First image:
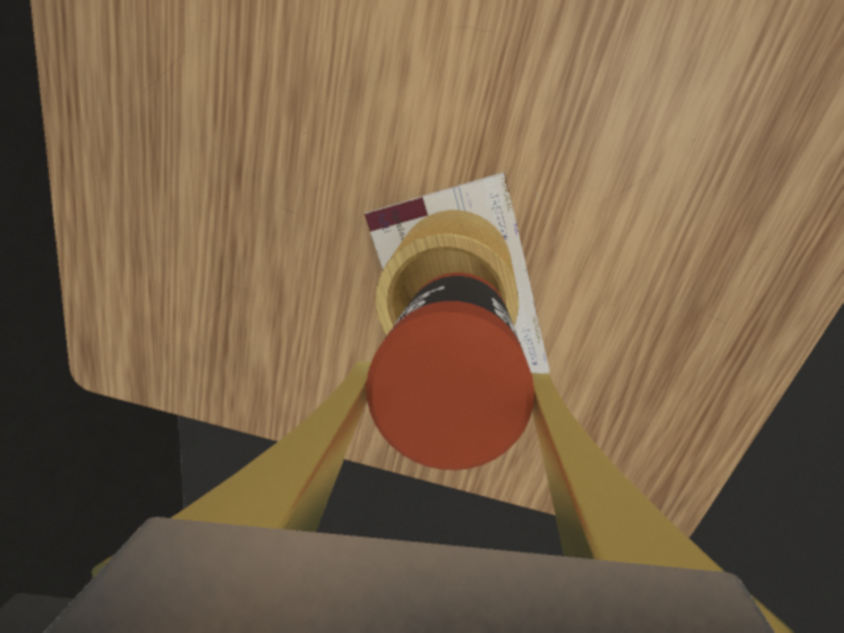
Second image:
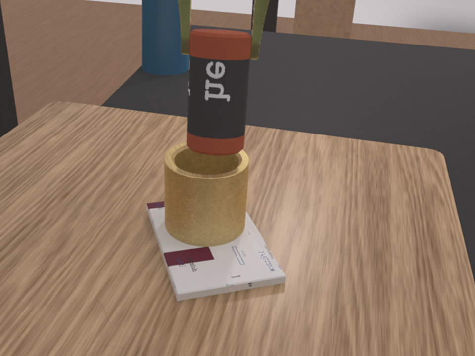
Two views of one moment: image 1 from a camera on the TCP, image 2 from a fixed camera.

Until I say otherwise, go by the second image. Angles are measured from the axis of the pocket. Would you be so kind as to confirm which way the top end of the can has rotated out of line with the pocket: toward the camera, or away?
Away
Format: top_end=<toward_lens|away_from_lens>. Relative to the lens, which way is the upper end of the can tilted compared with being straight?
top_end=away_from_lens
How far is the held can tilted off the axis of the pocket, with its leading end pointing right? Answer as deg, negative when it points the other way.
-1
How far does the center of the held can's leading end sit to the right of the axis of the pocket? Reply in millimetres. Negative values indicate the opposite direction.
5.6
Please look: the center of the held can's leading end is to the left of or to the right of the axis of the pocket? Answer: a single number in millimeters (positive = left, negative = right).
-5.6
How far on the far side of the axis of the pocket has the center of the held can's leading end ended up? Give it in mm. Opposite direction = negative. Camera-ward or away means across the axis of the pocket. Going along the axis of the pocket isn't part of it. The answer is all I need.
-3.2
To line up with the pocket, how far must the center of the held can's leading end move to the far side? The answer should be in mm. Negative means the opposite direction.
3.2
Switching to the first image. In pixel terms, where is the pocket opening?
[445, 305]
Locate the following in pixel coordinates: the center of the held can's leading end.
[457, 321]
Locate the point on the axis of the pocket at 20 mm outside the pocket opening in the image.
[441, 324]
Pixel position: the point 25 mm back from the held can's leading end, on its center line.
[455, 337]
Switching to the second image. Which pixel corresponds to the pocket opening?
[206, 157]
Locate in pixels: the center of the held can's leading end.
[215, 148]
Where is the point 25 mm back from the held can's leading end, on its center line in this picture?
[216, 113]
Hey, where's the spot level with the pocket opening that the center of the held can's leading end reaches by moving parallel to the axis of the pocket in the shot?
[214, 160]
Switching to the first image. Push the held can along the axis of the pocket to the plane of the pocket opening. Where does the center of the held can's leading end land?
[458, 312]
